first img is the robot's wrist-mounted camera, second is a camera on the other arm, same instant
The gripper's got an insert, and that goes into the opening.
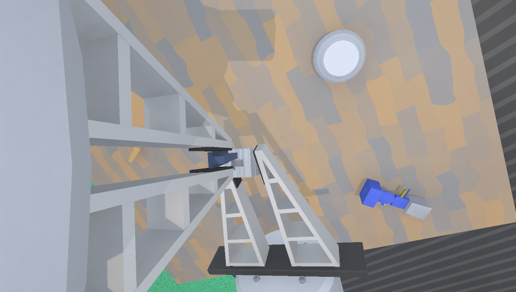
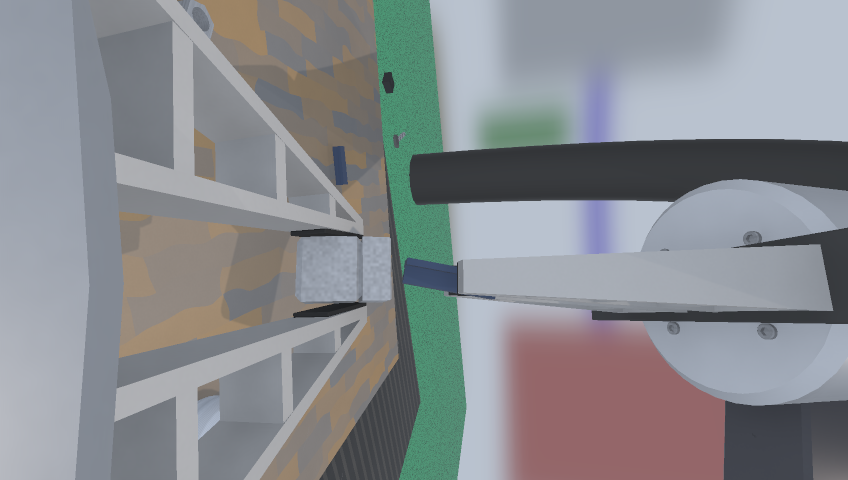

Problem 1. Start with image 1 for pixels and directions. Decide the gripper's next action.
Tilt the insert's back end 4 degrees up in the image and 11 degrees away from the camera, pivoting on its tip. Shift the insert 4.4 mm down in the image and 0.6 mm toward the camera. Then slide it straight in.
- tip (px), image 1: (231, 155)
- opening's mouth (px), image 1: (236, 163)
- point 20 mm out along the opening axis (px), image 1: (220, 164)
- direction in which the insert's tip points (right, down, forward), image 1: [0.12, -0.03, 0.99]
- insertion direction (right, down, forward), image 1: [0.31, 0.03, 0.95]
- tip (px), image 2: (404, 271)
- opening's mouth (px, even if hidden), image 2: (387, 271)
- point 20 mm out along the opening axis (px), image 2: (454, 271)
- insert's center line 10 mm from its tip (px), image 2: (436, 277)
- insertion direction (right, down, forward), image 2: [-0.97, -0.02, -0.23]
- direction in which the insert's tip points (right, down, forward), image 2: [-0.97, -0.19, -0.12]
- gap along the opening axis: 5.8 mm
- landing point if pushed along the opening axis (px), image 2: (385, 271)
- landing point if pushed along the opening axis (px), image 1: (235, 155)
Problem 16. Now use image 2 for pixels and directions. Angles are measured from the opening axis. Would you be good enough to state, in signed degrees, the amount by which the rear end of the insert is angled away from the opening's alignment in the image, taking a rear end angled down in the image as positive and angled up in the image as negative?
+10°
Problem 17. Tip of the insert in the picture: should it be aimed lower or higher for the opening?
lower
